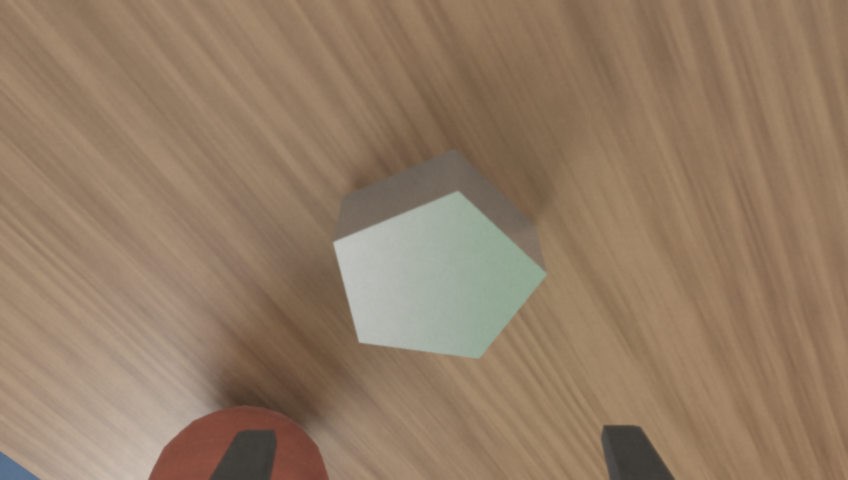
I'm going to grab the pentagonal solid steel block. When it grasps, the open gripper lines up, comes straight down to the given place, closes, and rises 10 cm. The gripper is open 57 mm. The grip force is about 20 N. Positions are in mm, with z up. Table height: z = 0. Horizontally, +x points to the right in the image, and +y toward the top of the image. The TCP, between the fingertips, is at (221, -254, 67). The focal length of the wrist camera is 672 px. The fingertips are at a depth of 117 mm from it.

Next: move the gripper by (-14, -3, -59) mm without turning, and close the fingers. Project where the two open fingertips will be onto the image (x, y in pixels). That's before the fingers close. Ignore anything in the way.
(264, 253) and (491, 249)

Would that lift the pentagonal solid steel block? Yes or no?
No
